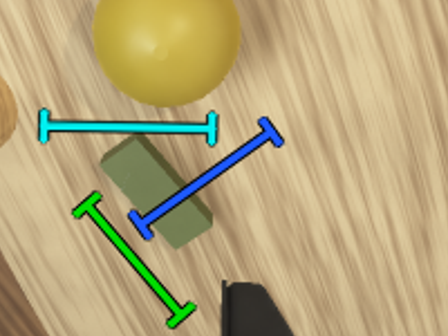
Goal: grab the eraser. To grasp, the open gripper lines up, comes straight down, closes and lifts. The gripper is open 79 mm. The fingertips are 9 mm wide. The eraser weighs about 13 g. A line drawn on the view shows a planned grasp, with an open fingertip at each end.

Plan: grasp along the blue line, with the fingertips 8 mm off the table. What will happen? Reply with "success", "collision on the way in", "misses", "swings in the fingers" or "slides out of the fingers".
success
